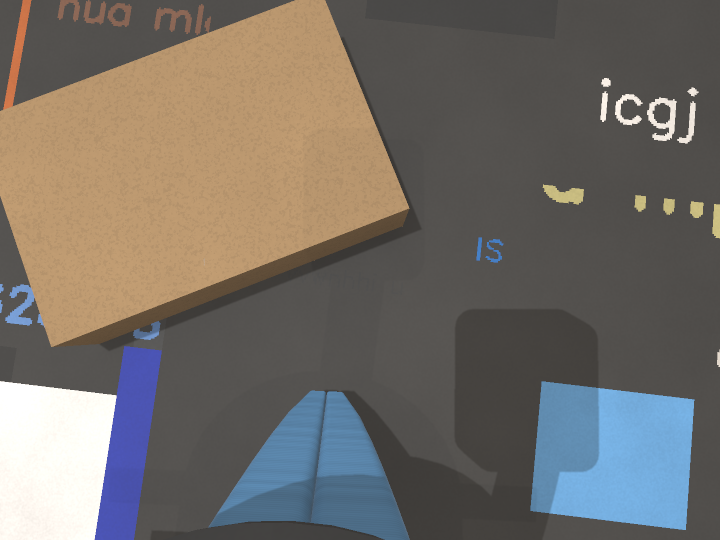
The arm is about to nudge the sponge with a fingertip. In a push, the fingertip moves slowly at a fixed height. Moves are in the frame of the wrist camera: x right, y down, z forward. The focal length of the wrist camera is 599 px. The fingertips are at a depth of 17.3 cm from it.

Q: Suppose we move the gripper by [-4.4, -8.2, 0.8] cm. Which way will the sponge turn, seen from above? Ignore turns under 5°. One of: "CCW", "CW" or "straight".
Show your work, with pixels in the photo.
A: The push goes from [326, 411] to [182, 135].
In the photo, it goes mostly up.
The center of mass is at [203, 177].
The push's line passes through the center of mass.
Pushing up, through the center of mass, slides it with almost no turn.
Answer: straight
